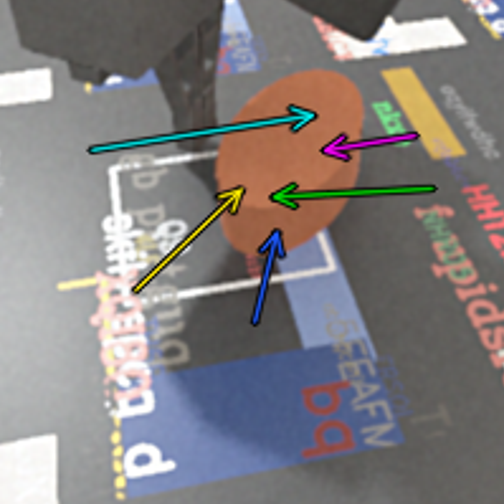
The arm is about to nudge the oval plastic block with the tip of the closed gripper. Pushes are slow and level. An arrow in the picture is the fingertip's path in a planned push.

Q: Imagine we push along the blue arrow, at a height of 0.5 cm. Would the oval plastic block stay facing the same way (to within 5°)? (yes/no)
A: yes
